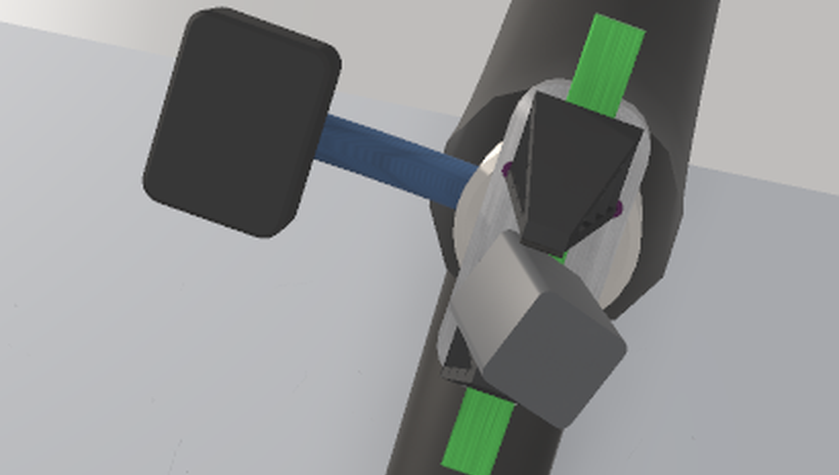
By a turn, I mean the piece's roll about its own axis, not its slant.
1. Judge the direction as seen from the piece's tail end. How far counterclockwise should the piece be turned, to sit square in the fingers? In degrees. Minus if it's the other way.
-18

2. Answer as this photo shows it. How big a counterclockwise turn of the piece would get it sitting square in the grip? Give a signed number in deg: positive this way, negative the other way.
18

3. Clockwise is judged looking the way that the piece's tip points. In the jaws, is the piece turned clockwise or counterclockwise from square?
Counterclockwise
